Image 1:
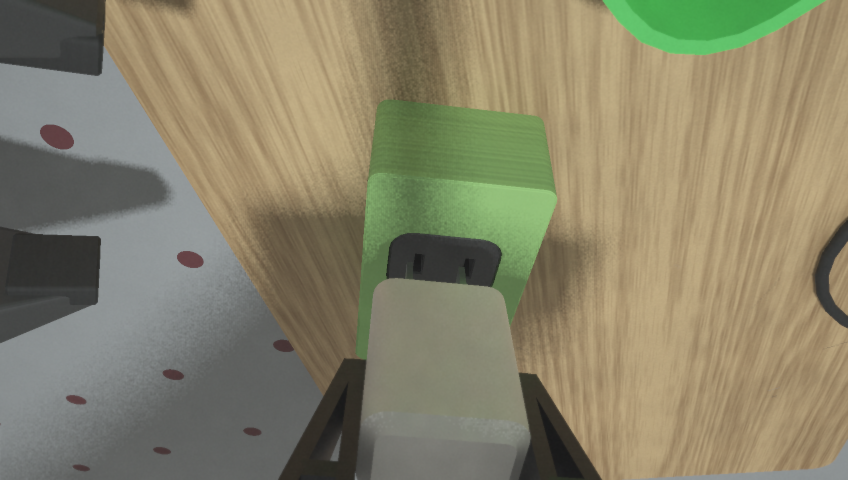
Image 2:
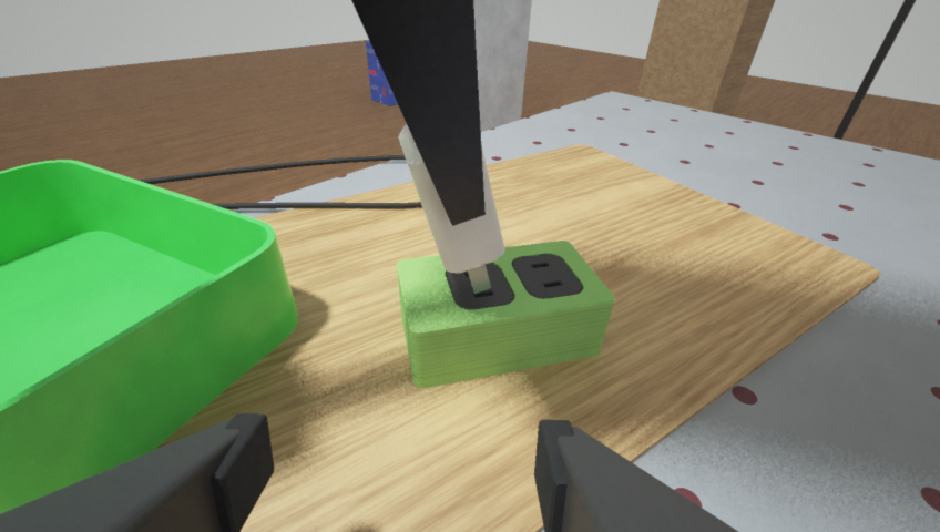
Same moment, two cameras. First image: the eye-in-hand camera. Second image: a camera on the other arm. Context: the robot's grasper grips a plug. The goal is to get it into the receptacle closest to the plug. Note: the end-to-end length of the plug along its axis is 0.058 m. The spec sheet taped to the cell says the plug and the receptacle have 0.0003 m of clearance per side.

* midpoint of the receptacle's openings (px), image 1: [442, 266]
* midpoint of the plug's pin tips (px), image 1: [434, 274]
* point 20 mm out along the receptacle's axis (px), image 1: [442, 331]
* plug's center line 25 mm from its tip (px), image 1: [436, 341]
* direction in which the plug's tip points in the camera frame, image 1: [-0.01, -0.53, 0.85]
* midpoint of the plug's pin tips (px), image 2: [478, 279]
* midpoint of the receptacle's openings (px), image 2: [478, 283]
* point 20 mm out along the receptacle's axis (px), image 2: [481, 238]
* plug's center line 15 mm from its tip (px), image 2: [468, 247]
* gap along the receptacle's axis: 4 mm
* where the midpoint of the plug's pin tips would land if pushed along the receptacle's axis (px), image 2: [477, 287]
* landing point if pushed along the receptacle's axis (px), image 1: [434, 262]
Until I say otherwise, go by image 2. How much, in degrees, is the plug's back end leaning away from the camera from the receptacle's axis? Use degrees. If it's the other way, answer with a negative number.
-4.4
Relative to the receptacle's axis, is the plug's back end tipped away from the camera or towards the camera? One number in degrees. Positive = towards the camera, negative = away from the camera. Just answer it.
+4.4
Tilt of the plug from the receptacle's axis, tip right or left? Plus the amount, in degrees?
14.3° right
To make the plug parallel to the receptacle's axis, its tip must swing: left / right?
left
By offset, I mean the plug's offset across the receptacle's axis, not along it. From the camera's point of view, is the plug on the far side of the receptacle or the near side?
The near side
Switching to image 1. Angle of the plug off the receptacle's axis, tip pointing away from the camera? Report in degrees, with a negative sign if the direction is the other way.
+14.8
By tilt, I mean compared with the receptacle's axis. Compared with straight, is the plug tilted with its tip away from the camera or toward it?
It's tilted with its tip away from the camera.
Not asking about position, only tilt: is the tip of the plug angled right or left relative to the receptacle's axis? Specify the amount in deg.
1.9° left
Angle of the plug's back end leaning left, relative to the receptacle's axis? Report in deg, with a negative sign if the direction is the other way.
-1.9
